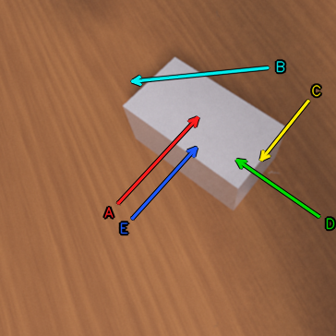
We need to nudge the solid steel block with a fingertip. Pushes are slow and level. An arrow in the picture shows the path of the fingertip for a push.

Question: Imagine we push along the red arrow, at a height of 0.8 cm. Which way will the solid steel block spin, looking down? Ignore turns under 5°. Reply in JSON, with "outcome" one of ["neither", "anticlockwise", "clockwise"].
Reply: {"outcome": "clockwise"}
